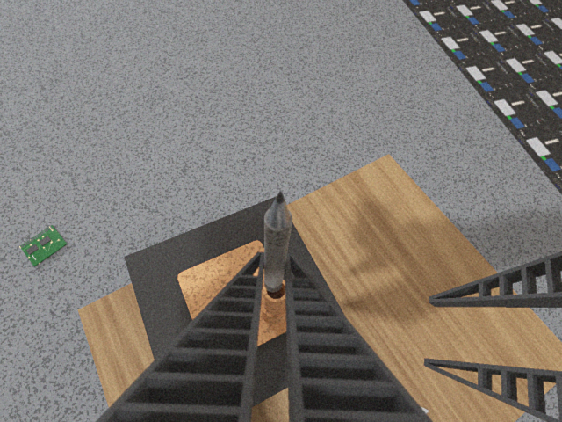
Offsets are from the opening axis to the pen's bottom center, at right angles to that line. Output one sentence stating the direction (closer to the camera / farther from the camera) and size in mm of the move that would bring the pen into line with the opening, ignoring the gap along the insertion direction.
Move it 7.6 mm farther from the camera.

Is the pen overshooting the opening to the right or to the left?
left

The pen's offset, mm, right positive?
-2.1 mm
